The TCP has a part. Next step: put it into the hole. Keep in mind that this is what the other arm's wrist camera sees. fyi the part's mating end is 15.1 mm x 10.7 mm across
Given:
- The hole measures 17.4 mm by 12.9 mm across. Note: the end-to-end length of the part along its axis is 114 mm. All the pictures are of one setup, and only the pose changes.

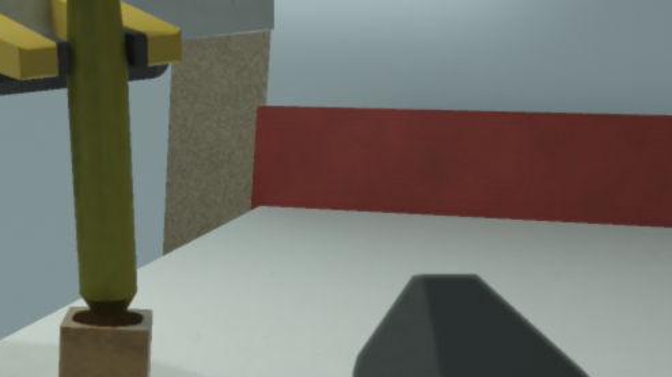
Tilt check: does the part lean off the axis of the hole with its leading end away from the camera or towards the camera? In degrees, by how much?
Away, 8°
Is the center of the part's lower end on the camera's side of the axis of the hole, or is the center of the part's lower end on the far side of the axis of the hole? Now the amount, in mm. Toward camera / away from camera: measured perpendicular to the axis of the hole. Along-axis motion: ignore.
Far side, 4.5 mm

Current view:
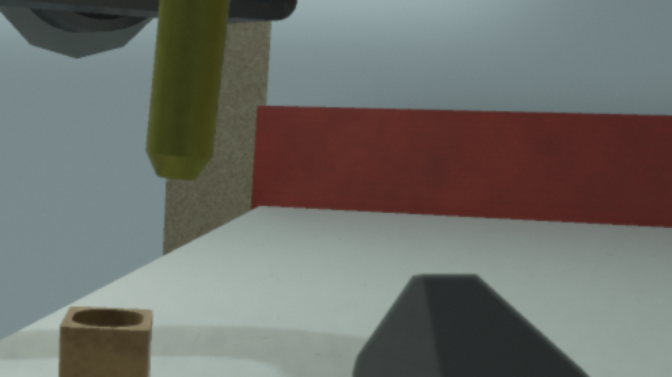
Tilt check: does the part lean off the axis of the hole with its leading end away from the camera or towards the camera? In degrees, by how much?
0°
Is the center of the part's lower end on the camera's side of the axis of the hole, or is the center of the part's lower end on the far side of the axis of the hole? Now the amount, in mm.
Camera's side, 10.3 mm

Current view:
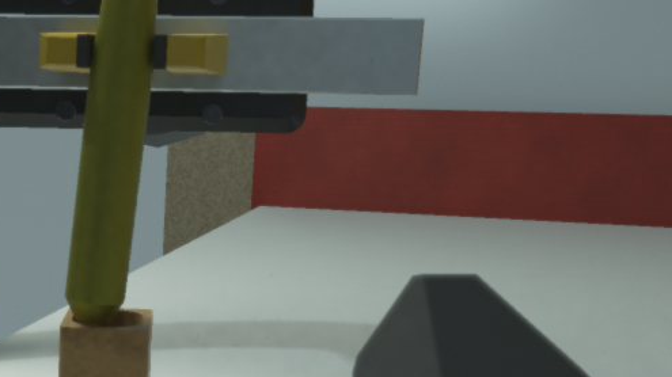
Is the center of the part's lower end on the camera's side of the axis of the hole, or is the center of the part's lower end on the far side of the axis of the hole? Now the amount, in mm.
Camera's side, 3.3 mm

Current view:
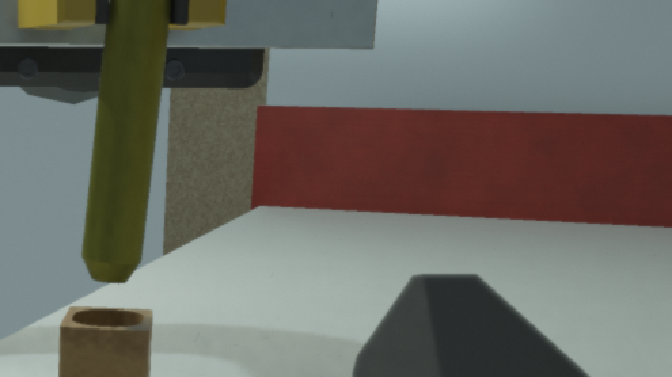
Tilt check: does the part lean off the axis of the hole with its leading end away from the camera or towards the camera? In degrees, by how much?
Away, 1°
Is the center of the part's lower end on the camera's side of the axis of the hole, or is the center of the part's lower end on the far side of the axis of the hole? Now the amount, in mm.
Camera's side, 2.8 mm

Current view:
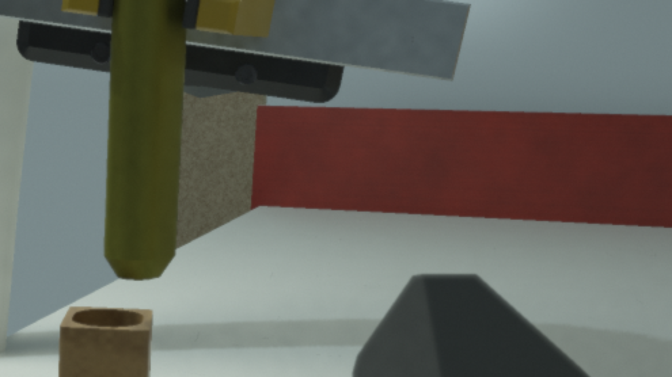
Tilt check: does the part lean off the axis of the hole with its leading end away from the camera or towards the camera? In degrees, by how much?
0°
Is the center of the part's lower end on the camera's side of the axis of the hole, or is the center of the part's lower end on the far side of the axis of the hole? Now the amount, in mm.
Camera's side, 0.5 mm

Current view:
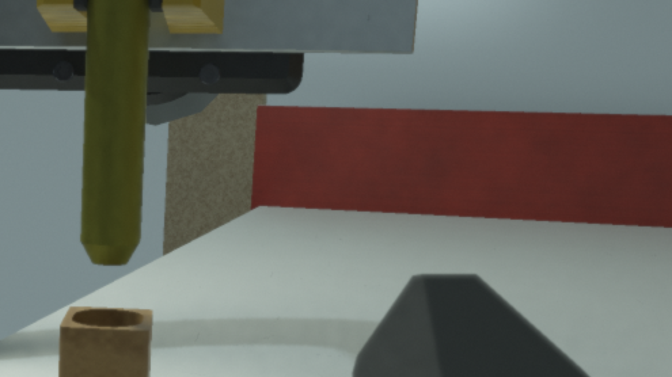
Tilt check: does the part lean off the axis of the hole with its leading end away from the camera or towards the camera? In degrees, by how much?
0°
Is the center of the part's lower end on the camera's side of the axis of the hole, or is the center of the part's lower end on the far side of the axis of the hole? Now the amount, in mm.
0.0 mm

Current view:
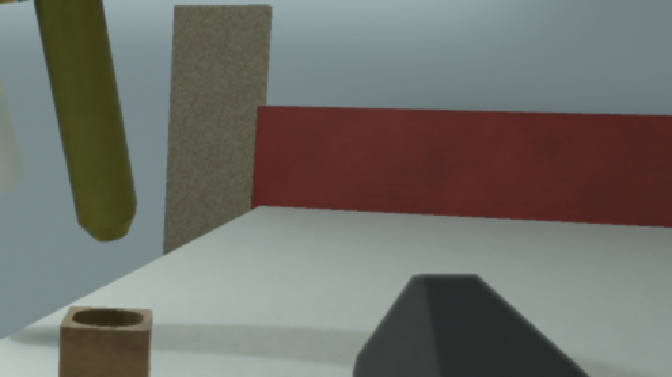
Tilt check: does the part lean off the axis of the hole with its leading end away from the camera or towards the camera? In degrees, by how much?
Away, 18°
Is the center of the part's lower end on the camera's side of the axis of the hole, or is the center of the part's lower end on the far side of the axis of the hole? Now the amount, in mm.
Far side, 0.2 mm
